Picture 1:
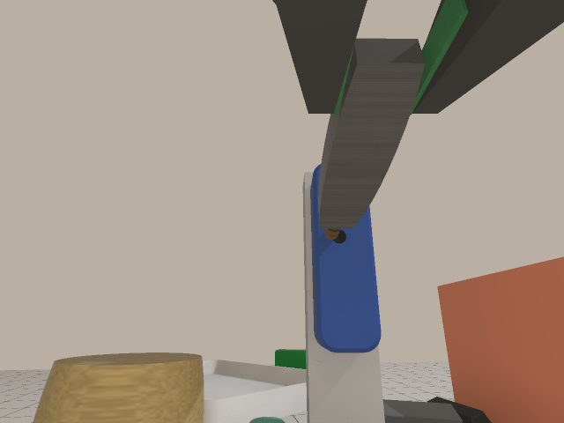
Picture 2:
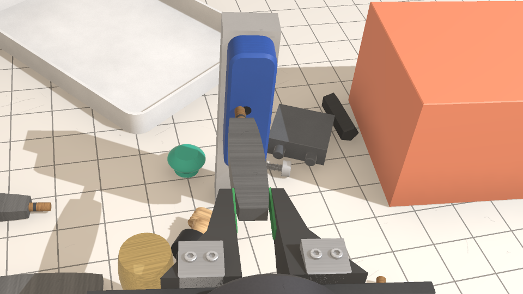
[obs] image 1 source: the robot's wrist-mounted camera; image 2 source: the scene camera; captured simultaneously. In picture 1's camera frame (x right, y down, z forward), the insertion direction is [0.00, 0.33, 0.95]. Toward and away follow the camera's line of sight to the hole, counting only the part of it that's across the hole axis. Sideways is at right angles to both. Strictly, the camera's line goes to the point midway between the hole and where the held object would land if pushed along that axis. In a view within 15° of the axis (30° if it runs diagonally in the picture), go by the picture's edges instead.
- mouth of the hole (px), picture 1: (339, 236)
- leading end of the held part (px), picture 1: (331, 233)
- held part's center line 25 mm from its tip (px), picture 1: (340, 205)
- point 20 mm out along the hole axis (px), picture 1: (347, 222)
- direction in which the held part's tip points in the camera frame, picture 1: [0.00, 0.46, 0.89]
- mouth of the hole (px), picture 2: (245, 110)
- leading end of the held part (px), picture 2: (239, 110)
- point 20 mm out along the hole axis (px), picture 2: (248, 135)
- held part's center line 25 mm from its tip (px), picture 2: (243, 136)
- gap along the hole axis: 1 mm
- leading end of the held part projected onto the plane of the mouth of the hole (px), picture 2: (239, 109)
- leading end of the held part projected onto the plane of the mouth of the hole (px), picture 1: (330, 234)
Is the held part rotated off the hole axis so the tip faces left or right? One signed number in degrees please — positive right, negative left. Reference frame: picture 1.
+4
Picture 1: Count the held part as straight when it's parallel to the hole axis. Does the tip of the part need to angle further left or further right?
Further left
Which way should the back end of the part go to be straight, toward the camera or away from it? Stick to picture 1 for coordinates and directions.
Toward the camera, by 7°.
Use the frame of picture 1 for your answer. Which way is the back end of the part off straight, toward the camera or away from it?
Away from the camera, by 7°.
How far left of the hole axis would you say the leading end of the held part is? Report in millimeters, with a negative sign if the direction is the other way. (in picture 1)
+3
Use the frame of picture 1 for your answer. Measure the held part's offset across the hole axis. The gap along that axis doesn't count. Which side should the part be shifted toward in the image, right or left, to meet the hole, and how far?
Right, 3 mm
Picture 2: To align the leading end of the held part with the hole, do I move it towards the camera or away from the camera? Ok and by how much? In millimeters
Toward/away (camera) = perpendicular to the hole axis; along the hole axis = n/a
1 mm away
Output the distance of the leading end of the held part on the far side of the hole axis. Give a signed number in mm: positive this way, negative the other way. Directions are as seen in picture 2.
-1
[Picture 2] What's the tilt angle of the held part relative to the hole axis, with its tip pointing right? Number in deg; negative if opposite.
-1
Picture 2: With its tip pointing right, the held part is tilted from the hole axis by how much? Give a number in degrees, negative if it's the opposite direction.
-1
